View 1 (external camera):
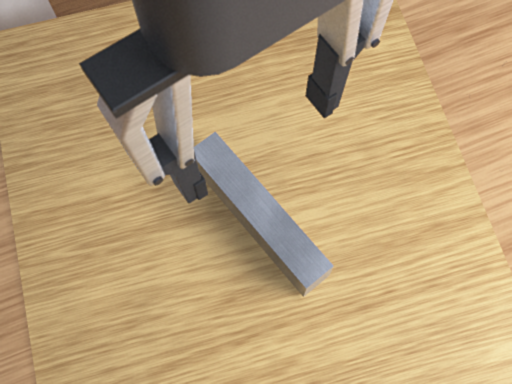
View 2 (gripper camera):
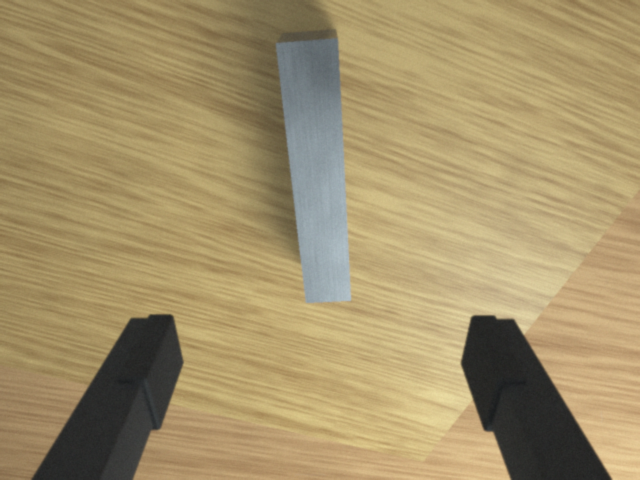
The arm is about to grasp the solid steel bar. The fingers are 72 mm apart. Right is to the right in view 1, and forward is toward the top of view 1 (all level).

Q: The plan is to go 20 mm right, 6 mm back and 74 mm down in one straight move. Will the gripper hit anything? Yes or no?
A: No
